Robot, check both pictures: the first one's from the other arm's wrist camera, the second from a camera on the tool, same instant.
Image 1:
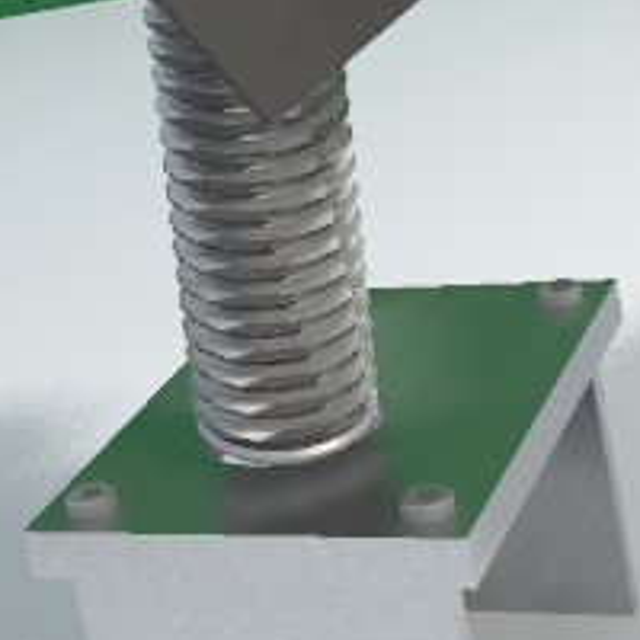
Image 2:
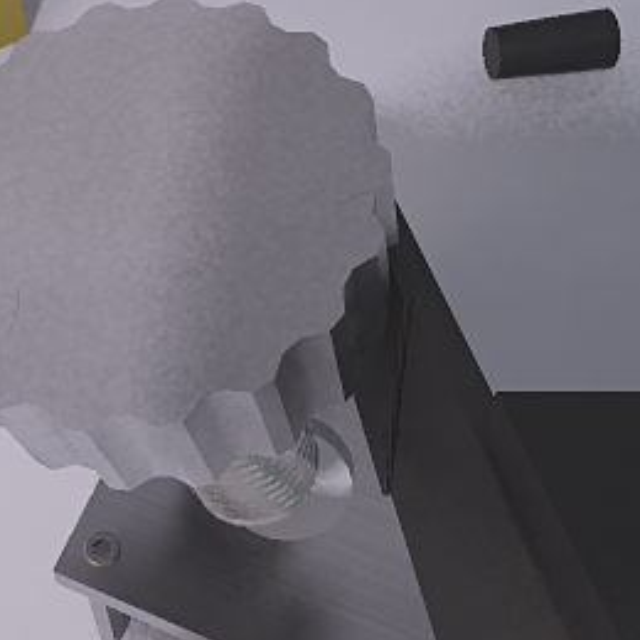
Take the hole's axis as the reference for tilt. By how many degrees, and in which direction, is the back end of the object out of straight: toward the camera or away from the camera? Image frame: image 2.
6°, toward the camera
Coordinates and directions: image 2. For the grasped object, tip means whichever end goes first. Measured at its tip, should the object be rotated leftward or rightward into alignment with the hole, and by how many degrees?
Leftward, 9°
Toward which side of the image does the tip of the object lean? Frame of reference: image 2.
Right
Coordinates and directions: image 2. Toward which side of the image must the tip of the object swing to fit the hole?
Left
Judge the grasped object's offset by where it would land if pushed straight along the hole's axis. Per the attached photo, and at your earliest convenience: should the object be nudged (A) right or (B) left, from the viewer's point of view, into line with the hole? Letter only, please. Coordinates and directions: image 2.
A
